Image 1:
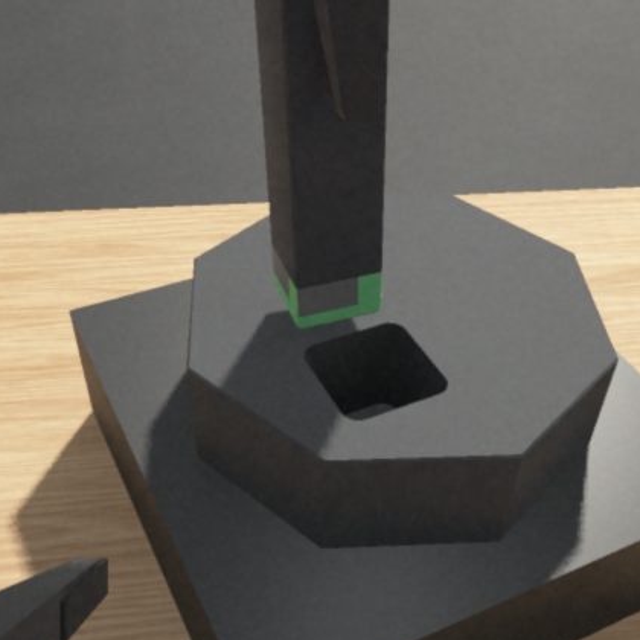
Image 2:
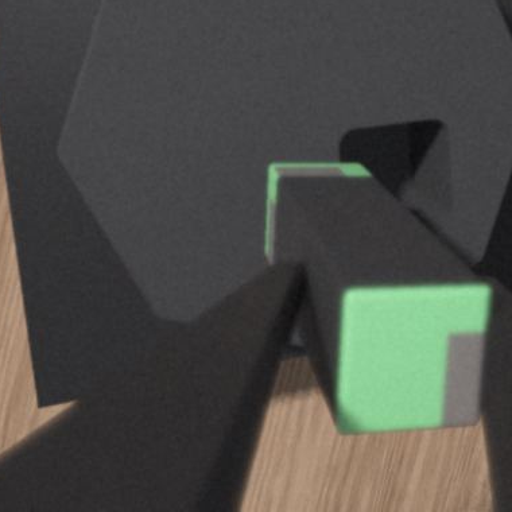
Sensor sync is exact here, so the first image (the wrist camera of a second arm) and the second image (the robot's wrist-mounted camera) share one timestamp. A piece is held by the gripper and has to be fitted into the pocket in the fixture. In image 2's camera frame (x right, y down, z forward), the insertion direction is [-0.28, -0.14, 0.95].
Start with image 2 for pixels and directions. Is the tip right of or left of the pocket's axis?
left
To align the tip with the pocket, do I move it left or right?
right
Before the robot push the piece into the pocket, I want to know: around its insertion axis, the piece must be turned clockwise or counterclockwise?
Counterclockwise
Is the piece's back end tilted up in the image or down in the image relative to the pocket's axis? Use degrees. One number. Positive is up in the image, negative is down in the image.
-1.3
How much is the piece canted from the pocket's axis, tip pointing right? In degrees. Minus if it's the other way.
3.2
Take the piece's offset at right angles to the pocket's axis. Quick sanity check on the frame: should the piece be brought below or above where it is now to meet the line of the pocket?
Above
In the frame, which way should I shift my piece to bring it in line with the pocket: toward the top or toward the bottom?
top
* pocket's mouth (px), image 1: [375, 368]
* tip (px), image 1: [326, 297]
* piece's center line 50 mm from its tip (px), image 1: [321, 53]
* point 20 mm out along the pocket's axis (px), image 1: [381, 288]
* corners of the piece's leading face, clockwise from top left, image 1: [278, 284], [350, 269], [377, 312], [301, 329]
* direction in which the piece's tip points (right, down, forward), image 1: [0.00, 0.72, 0.69]
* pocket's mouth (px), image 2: [397, 180]
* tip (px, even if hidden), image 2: [313, 208]
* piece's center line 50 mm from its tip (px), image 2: [385, 316]
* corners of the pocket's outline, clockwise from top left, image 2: [337, 130], [448, 116], [453, 227], [346, 245]
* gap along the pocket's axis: 4.8 mm
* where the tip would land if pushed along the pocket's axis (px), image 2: [307, 202]
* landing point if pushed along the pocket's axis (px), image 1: [326, 315]
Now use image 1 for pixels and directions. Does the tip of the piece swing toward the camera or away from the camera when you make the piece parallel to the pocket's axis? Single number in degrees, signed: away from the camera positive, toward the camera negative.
2.4
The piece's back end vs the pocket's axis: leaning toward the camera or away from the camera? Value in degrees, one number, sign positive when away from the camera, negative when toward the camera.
2.4
